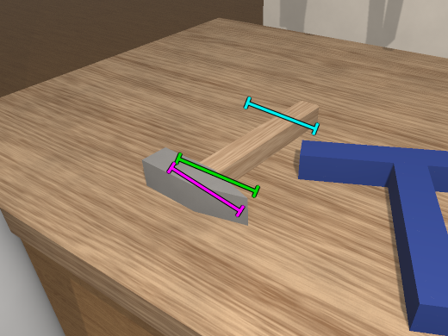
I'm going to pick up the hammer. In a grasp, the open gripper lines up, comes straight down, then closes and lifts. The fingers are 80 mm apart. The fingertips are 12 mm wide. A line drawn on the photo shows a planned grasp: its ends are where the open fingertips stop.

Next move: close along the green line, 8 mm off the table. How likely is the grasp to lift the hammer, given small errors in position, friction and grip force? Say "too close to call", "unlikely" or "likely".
likely
